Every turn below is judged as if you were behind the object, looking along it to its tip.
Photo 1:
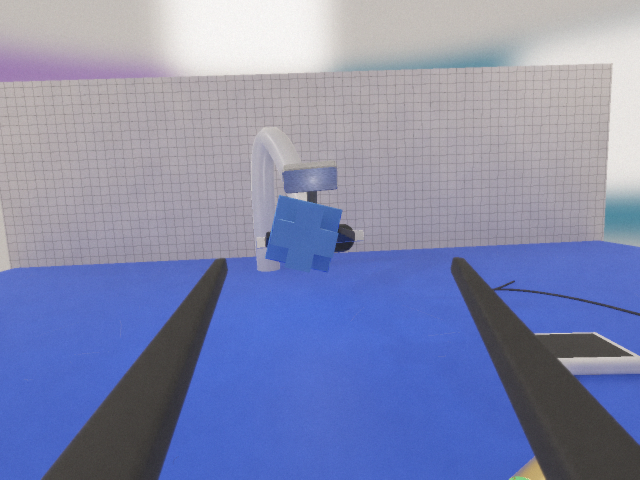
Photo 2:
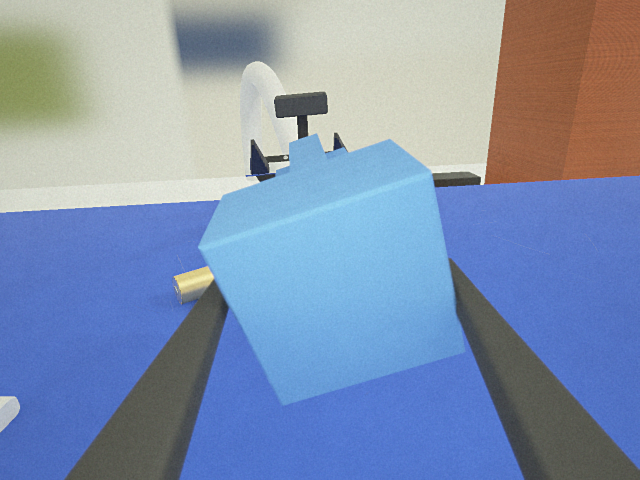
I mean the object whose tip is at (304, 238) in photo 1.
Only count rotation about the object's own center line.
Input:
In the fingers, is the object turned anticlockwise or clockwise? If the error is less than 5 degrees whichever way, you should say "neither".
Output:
Anticlockwise
